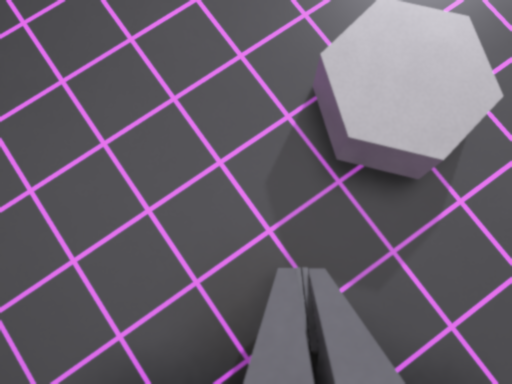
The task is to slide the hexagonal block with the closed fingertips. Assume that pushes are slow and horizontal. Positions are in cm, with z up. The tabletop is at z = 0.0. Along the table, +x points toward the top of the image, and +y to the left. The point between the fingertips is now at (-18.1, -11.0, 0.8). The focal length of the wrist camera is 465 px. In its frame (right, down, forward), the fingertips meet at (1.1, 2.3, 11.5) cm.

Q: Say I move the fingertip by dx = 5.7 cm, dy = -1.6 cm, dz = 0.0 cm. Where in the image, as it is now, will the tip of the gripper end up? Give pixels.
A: (352, 73)

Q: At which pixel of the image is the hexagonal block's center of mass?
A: (400, 90)

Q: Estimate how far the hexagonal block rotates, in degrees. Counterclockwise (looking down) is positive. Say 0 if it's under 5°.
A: -34
